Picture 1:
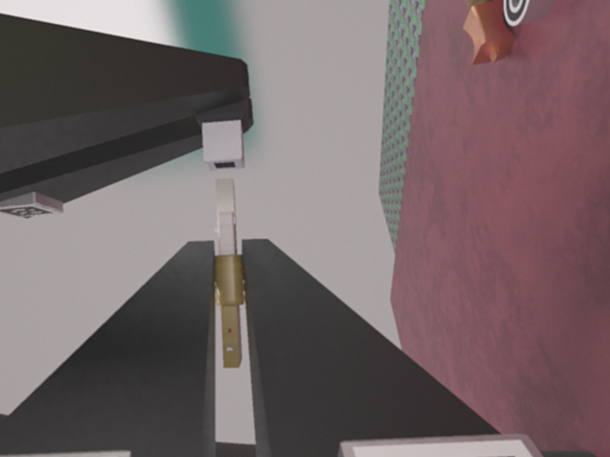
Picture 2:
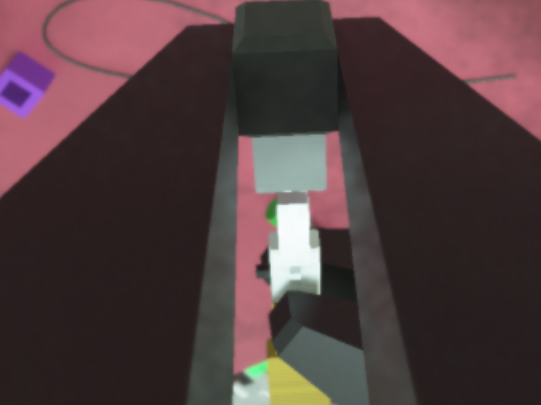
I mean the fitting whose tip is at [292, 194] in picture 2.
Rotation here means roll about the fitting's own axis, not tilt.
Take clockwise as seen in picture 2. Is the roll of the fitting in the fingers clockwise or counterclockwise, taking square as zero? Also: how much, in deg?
6.1° clockwise
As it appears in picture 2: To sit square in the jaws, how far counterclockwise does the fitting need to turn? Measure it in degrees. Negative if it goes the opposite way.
+6.1
